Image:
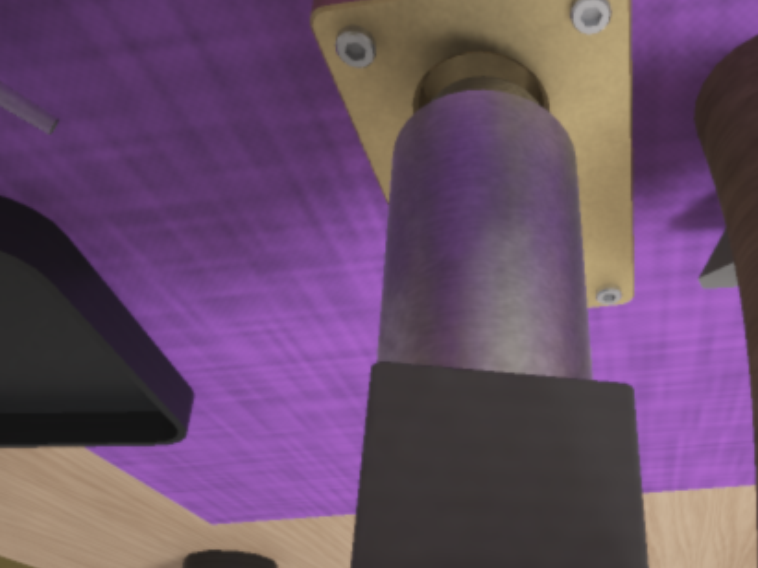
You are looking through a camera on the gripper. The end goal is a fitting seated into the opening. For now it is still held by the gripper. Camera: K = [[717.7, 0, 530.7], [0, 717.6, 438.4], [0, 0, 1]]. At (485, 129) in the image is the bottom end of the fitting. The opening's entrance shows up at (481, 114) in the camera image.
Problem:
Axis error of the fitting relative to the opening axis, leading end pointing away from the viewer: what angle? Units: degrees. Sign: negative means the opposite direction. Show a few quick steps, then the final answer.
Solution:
Leading end at (485, 129)
30 mm back along its center line: (485, 289)
If it were straight, that would be at (485, 289)
The difference has a component of 0.1 px toward the viewer
At about 4.66 px/mm, that's 0.1 / 4.66 = 0.0 mm
Its tail end leans asin(0.0 / 30) = 0° that way
Answer: 0

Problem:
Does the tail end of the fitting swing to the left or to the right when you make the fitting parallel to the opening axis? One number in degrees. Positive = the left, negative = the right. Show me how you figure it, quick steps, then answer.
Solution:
Leading end at (485, 129)
30 mm back along its center line: (485, 289)
If it were straight, that would be at (485, 289)
The difference has a component of 0.1 px to the right
At about 7.51 px/mm, that's 0.1 / 7.51 = 0.0 mm
Its tail end leans asin(0.0 / 30) = 0° that way
Answer: 0

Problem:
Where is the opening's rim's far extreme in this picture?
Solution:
(481, 163)

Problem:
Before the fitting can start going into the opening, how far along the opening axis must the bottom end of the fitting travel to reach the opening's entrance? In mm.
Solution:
3.7 mm

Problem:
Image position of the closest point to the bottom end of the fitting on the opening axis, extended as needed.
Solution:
(481, 131)

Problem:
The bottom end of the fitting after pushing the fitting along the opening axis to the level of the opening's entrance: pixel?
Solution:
(485, 112)

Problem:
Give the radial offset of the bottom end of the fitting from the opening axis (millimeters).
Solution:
0.6 mm
